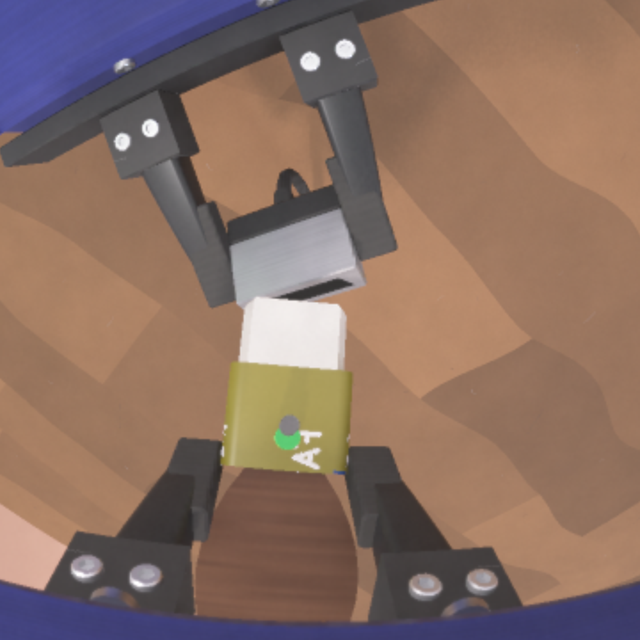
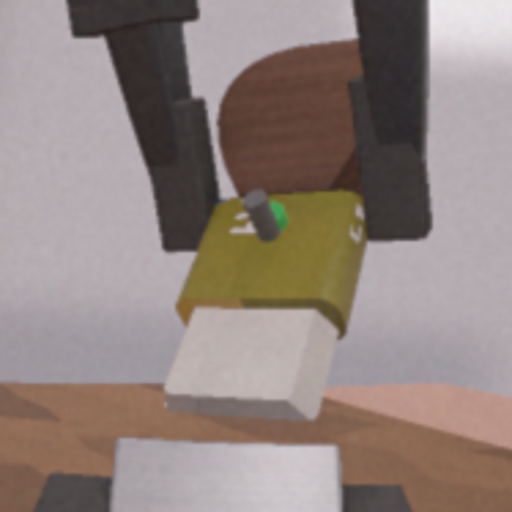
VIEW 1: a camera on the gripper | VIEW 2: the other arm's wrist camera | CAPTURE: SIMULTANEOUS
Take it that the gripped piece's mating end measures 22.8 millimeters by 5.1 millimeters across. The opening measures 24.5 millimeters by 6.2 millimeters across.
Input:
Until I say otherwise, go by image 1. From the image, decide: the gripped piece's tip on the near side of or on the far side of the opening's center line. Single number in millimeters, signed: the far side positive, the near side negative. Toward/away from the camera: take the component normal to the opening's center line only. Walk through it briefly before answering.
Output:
Image 1: tip at x=296, y=304, opening at x=302, y=294
Image 2: tip at x=230, y=406, opening at x=226, y=458
Let g be the gap along the axis, d the offset away from image 1's camera, and s the offset to the right in image 1
s ≈ -1.7 mm
In image 1 it looks 1.8 mm out along the axis: 0.91 g + 0.42 d = 1.8
In image 2 it looks 7.0 mm out along the axis: 0.92 g - 0.39 d - 0.09 s = 7.0
Solving: g = 4.8 mm, d = -6.2 mm
So: -6.2

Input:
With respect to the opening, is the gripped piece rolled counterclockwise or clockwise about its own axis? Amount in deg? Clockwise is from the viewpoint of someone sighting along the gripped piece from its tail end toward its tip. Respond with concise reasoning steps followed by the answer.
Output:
Across its tip, its midline runs from x=248, y=299 to x=344, y=308
Matched to the opening, that would run from x=252, y=306 to x=343, y=302
So it's rolled about 23° clockwise
So: clockwise, 23°

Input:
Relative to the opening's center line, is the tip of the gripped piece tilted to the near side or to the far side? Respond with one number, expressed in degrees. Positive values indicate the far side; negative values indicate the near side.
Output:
-4

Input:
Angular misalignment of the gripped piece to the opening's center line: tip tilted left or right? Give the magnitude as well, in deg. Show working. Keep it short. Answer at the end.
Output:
Tip at x=296, y=304
50 mm back along its center line: x=278, y=538
If it were straight, that would be at x=340, y=537
The difference has a component of 62.4 px left
At about 5.07 px/mm, that's 62.4 / 5.07 = 12.3 mm
Its tail end leans asin(12.3 / 50) = 14° that way, so its tip points right
So: right, 14°
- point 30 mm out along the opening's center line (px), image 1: x=326, y=420
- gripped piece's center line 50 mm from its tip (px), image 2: x=309, y=158
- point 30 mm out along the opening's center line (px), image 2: x=231, y=283
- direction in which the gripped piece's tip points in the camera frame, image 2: [-0.28, 0.73, -0.62]
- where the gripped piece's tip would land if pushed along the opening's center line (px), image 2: x=229, y=439
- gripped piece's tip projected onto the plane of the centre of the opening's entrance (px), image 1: x=293, y=284
